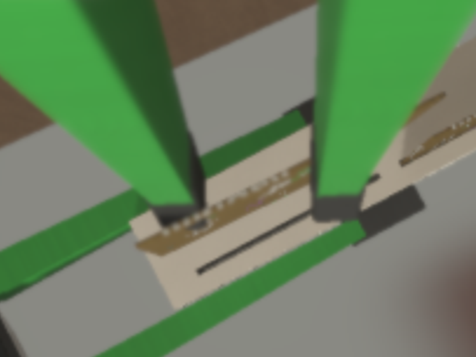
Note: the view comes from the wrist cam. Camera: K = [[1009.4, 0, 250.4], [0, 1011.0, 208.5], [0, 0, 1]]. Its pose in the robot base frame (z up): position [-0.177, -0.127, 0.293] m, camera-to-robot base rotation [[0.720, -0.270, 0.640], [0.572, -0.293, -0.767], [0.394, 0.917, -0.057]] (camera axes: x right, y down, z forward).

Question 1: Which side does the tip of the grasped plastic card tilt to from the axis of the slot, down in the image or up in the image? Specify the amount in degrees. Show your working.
Tip at (262, 205)
50 mm back along its center line: (276, 188)
If it were straight, that would be at (261, 188)
The difference has a component of 0.1 px up in the image
At about 5.23 px/mm, that's 0.1 / 5.23 = 0.0 mm
Its rear end leans asin(0.0 / 50) = 0° that way
=> 0°
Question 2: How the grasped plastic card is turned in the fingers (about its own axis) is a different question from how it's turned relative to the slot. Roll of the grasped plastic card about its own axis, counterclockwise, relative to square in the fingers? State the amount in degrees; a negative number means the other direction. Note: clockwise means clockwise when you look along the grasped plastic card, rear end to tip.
23
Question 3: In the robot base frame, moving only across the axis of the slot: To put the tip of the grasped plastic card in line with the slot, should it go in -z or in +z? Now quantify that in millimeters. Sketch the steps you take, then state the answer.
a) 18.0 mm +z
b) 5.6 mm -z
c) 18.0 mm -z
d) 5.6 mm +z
Move right ≈ 6.6 mm, along [0.71, 0.59, 0.39]
Move down in the image ≈ 3.3 mm, along [-0.31, -0.25, 0.92]
z: 6.6 × 0.39 + 3.3 × 0.92 = 5.6 mm
=> d
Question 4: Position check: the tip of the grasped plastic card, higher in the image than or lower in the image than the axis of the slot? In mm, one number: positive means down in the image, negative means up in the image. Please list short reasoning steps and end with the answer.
Tip at (262, 205), slot at (288, 223)
Gap along the axis ≈ 25.3 mm
Pushed straight in, it lands at (263, 211)
Its miss has a component of 12.5 px up in the image
Scale that way ≈ 3.77 px/mm
Offset = 12.5 / 3.77 = 3.3 mm
=> -3.3
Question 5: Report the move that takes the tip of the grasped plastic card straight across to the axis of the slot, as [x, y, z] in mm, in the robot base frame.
[3.6, 3.1, 5.6]
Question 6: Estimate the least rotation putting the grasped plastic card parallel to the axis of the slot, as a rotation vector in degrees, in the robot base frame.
[-1, -1, 3]
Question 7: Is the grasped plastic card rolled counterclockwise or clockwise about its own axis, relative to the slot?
clockwise
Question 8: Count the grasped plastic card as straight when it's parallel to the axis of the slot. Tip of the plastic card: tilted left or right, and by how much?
Left by 3°
